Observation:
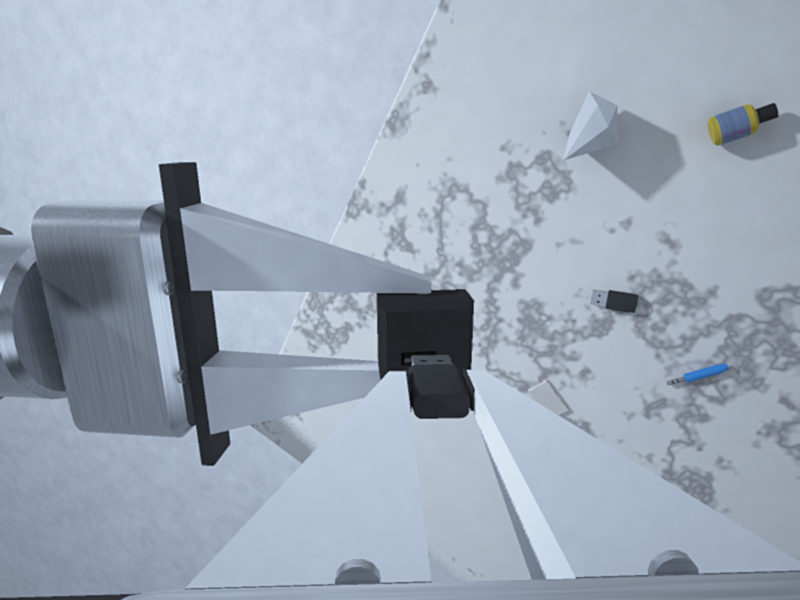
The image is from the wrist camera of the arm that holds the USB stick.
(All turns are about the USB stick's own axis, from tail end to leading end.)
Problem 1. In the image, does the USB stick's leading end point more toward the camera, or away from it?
away
